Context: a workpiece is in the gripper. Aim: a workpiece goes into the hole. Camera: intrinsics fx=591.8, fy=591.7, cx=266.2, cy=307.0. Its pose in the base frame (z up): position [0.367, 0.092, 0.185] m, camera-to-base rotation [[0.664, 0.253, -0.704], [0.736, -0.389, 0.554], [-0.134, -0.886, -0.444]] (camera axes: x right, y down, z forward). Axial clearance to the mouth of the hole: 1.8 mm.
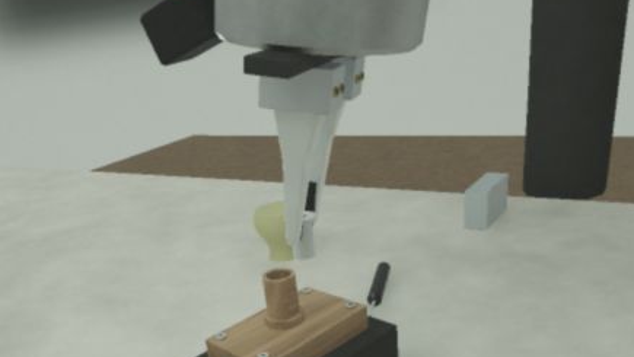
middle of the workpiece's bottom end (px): (304,255)
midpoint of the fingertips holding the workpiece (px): (302,233)
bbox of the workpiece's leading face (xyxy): [293, 251, 315, 259]
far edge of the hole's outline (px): (278,269)
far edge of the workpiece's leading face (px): (303,252)
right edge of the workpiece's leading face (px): (315,254)
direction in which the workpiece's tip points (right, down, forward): [0.12, 0.90, 0.43]
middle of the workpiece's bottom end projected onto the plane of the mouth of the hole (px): (304,259)
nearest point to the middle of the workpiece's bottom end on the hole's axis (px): (277,270)
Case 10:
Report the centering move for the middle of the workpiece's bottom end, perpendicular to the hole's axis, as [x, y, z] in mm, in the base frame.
[1.6, -19.0, 0.0]
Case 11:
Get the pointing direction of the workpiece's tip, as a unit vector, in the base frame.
[0.00, -0.02, -1.00]
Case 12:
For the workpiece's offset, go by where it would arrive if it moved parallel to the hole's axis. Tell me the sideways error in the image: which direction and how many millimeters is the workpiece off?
Right, 13.2 mm
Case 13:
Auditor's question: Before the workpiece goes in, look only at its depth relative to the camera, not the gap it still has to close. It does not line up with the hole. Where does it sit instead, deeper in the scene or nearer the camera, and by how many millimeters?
Deeper in the scene, 13.8 mm
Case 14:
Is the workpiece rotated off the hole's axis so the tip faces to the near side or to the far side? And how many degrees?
1° to the near side
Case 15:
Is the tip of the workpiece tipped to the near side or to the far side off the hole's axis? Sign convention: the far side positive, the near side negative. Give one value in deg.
-1
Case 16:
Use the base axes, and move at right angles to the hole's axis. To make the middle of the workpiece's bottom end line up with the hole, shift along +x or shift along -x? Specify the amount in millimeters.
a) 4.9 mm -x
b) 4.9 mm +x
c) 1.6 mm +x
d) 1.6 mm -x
c
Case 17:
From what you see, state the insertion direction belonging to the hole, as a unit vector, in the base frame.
[0.00, 0.00, -1.00]
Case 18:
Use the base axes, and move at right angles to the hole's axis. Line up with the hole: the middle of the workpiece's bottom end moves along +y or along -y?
-y
